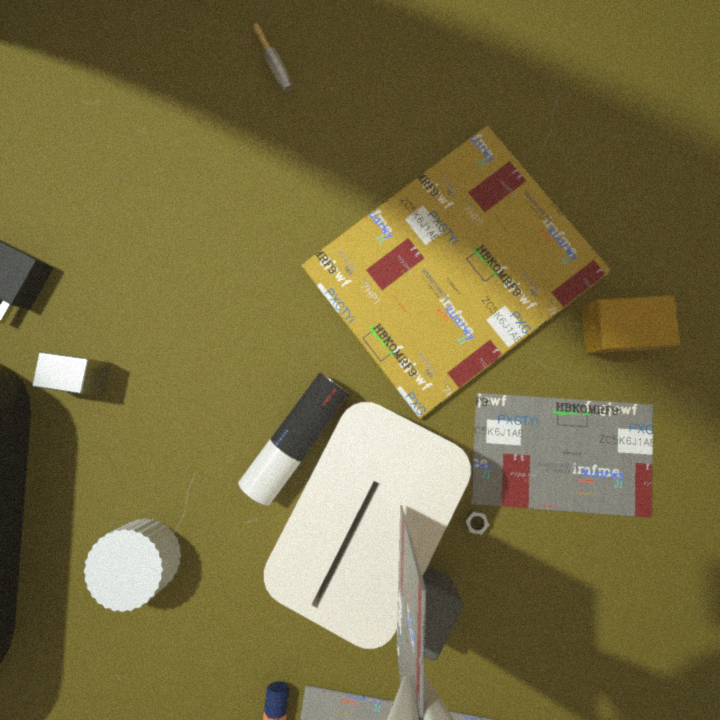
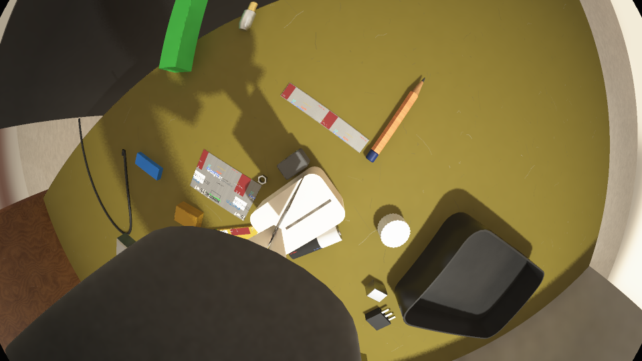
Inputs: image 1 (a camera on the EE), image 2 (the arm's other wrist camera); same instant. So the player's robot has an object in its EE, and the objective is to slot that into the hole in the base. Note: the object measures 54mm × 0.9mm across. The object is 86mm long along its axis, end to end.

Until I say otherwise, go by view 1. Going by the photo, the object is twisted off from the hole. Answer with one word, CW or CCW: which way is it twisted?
CCW

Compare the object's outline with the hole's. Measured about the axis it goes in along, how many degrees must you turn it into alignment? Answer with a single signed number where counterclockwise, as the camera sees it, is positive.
-25 degrees

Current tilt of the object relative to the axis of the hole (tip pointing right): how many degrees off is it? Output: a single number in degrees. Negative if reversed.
0
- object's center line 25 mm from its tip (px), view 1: (403, 600)
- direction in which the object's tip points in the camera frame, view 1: [0.03, 0.09, 1.00]
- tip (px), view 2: (291, 197)
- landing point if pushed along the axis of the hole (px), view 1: (399, 571)

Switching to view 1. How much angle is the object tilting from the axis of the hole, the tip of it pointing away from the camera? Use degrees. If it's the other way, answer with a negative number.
0
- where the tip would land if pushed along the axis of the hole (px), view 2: (292, 196)
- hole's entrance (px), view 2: (307, 215)

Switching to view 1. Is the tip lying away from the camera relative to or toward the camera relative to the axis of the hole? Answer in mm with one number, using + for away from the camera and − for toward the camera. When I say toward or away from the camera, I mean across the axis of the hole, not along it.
10.2

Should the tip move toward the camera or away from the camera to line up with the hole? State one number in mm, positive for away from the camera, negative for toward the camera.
-10.2
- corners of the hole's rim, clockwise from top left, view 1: (373, 480), (380, 483), (317, 608), (310, 605)
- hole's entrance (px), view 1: (345, 543)
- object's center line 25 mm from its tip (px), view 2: (287, 206)
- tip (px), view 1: (399, 574)
